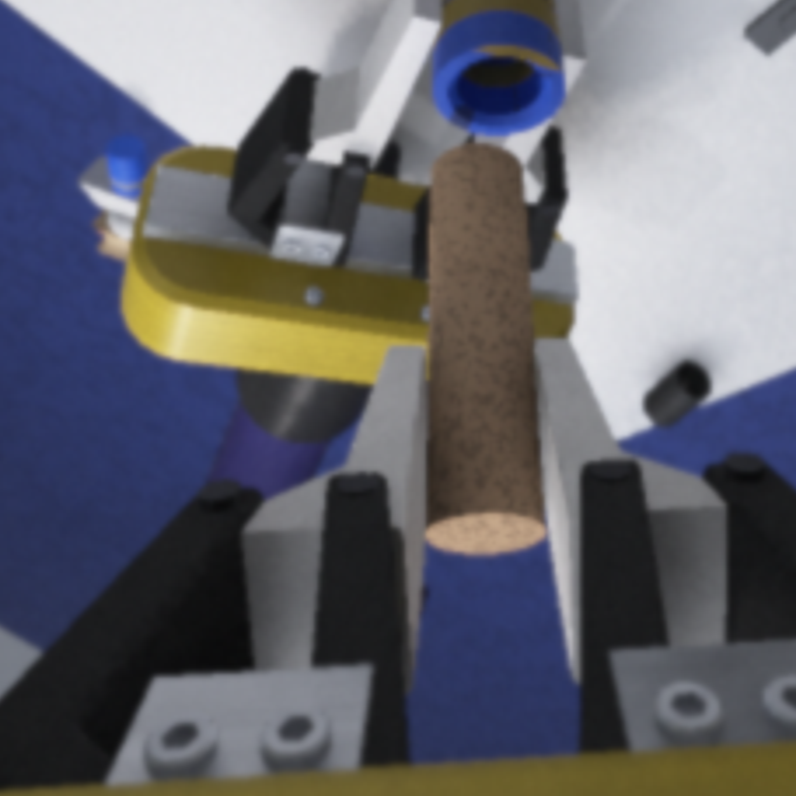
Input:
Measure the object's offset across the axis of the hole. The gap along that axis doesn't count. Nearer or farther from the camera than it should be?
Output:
nearer

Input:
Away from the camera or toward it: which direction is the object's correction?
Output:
Away from the camera.

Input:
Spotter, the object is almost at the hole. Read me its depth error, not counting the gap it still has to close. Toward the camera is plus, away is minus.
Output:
+1.6 mm

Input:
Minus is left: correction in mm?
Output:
5.2 mm
